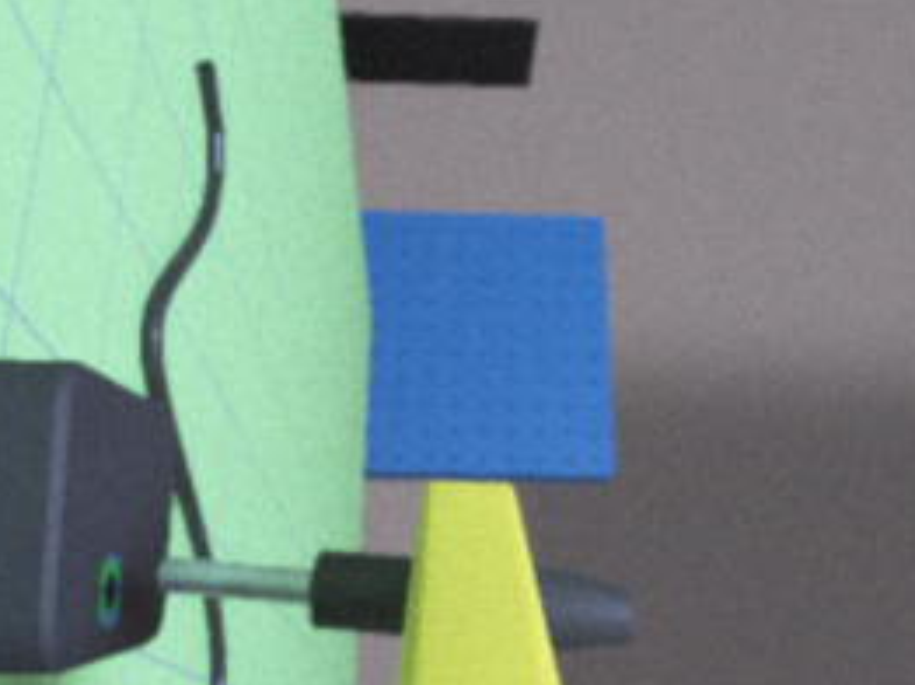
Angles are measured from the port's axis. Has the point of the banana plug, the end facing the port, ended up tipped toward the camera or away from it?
Away from it
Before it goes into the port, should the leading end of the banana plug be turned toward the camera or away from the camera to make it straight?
toward
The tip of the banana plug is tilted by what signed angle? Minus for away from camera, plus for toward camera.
-7°
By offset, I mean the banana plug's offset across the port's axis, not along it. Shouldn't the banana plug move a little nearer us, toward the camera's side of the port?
No
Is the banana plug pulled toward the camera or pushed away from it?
pulled
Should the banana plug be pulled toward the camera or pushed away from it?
pushed
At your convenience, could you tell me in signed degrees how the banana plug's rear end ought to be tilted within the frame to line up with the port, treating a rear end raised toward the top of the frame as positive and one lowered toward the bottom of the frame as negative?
+4°
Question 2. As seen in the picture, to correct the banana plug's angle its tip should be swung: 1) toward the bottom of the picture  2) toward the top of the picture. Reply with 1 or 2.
1
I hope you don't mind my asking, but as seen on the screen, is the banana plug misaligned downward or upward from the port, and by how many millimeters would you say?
Upward, 2 mm
